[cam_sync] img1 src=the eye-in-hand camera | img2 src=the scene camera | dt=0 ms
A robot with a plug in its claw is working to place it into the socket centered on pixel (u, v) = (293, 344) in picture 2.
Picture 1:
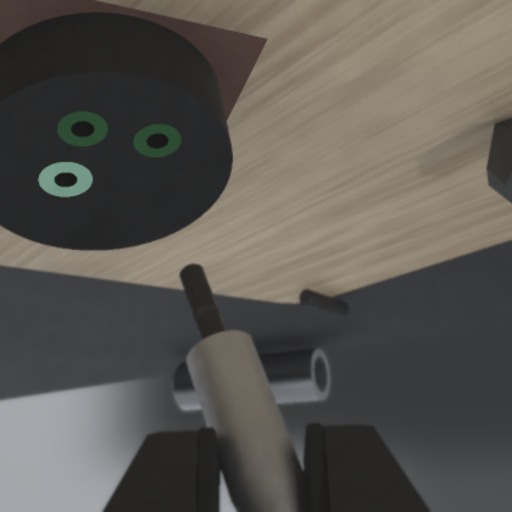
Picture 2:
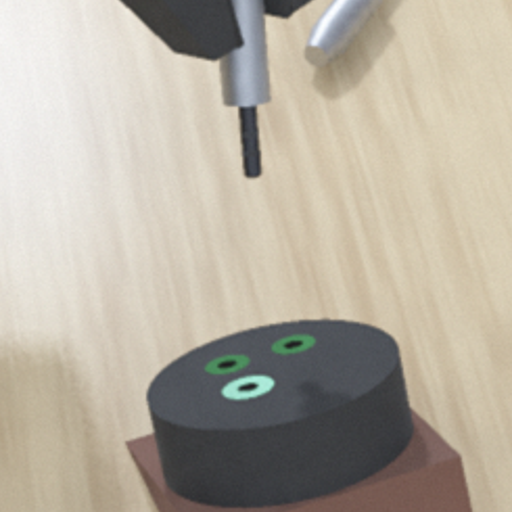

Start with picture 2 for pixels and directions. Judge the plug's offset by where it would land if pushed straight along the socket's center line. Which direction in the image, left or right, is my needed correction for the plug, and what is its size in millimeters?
Right, 1.2 mm
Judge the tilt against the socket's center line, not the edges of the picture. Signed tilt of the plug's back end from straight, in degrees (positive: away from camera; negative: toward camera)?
+8°
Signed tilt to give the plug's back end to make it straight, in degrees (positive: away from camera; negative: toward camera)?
-8°
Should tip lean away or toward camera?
away
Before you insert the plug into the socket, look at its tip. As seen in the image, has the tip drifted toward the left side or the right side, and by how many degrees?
The left side, 6 degrees
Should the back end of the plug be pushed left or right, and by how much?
Left, 6°
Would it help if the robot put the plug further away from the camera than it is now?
No
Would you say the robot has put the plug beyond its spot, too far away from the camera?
Yes
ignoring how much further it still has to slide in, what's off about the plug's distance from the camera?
it's too far
